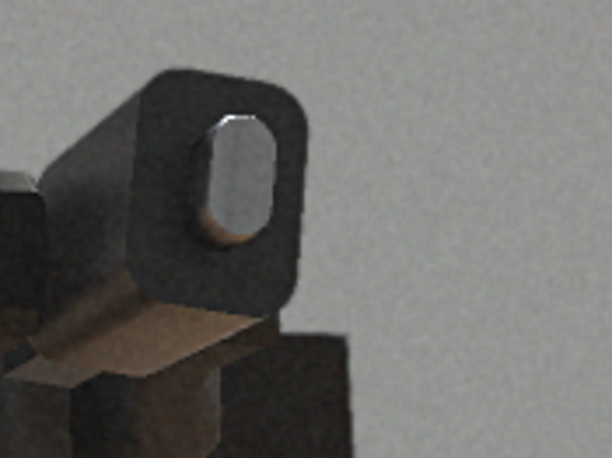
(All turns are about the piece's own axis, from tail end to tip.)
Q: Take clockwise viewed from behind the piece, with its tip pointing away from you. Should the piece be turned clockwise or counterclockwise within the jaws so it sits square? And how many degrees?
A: 7.3° clockwise
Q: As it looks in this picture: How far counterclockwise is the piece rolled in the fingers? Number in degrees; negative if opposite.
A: -7.3
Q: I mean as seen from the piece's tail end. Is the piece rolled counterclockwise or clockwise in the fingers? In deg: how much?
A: 7.3° counterclockwise
